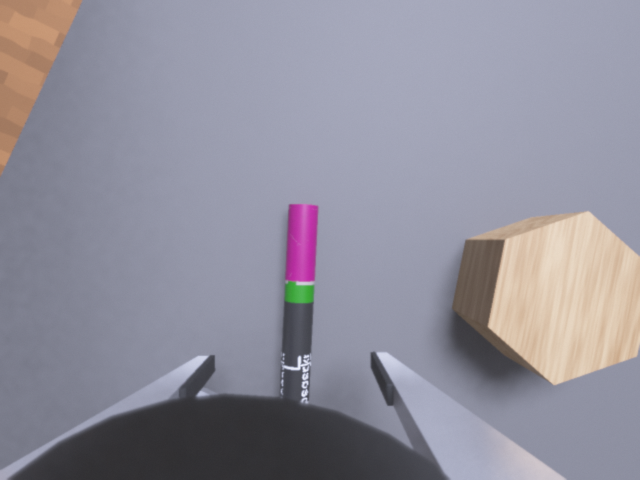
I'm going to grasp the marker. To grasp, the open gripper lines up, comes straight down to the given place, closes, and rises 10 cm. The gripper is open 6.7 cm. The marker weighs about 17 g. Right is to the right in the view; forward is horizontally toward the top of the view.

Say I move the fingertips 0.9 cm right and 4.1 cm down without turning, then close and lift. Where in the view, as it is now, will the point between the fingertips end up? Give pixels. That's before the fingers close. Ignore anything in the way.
(314, 335)

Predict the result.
It's held firmly, and lifts cleanly.

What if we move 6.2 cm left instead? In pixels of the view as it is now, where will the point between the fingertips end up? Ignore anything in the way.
(148, 362)
